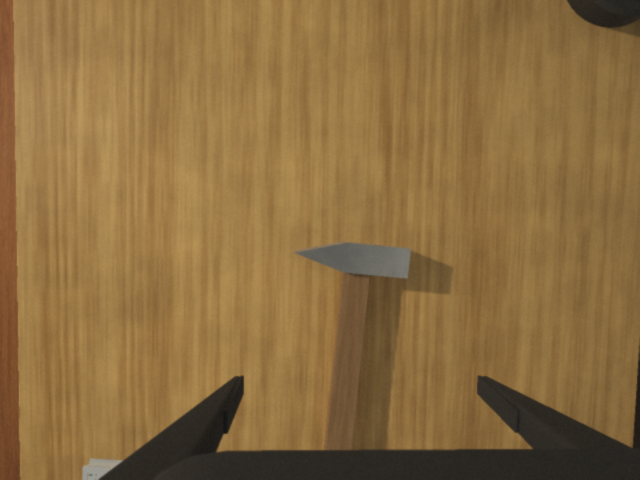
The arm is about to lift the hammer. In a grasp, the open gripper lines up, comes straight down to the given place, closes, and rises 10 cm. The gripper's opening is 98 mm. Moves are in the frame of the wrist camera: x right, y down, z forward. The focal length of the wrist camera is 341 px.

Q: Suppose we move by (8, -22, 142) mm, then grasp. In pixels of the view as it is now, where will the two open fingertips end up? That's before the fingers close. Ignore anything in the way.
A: (291, 286) and (408, 286)

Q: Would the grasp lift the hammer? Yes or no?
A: Yes

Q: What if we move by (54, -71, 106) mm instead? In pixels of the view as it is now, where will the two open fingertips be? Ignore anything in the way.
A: (351, 225) and (484, 226)

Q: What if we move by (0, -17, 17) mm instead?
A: (252, 331) and (460, 332)
